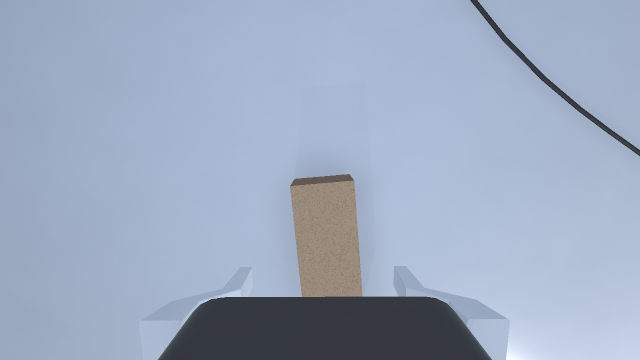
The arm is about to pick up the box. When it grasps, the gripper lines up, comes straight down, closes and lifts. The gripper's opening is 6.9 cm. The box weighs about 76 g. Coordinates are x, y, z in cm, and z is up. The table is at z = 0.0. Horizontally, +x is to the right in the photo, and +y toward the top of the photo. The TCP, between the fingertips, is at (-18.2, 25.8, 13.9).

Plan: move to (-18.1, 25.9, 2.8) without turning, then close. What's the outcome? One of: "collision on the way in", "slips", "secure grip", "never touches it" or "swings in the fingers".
secure grip
